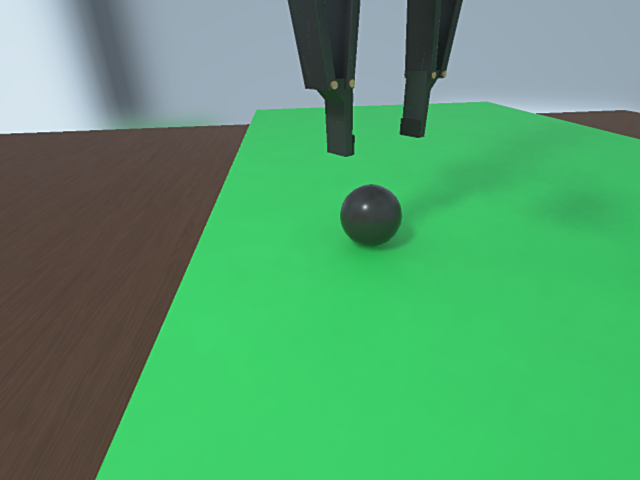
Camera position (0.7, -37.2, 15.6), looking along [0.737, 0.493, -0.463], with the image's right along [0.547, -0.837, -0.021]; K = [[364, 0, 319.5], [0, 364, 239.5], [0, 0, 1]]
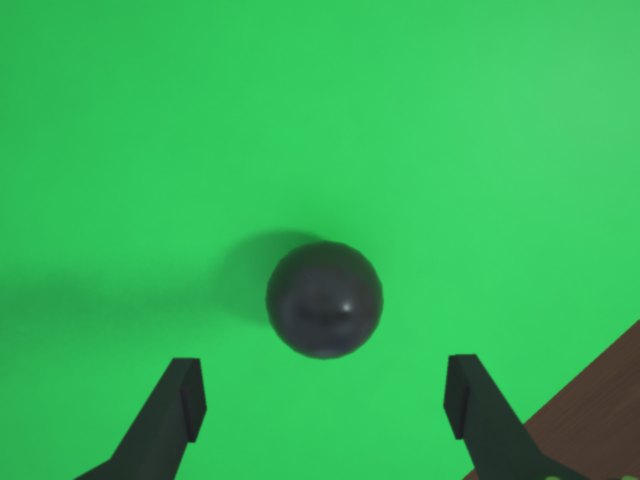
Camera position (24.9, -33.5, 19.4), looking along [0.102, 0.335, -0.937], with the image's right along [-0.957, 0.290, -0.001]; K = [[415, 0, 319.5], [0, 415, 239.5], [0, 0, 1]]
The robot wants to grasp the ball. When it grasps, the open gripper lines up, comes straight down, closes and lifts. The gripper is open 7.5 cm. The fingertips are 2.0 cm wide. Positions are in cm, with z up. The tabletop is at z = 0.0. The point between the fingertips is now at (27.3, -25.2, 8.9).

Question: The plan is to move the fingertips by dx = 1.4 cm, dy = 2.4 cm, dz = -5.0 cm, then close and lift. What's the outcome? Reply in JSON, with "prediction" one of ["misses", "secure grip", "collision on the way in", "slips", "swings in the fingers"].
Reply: {"prediction": "slips"}

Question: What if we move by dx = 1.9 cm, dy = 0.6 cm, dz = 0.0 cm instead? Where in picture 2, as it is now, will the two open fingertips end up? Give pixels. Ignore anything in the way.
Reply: (156, 412) and (389, 410)

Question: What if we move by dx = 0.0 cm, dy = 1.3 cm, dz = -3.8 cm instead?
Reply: (241, 344) and (424, 342)

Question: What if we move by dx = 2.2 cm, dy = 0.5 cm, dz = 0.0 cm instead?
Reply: (148, 411) and (381, 409)

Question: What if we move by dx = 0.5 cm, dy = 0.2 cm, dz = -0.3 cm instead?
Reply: (192, 384) and (426, 382)
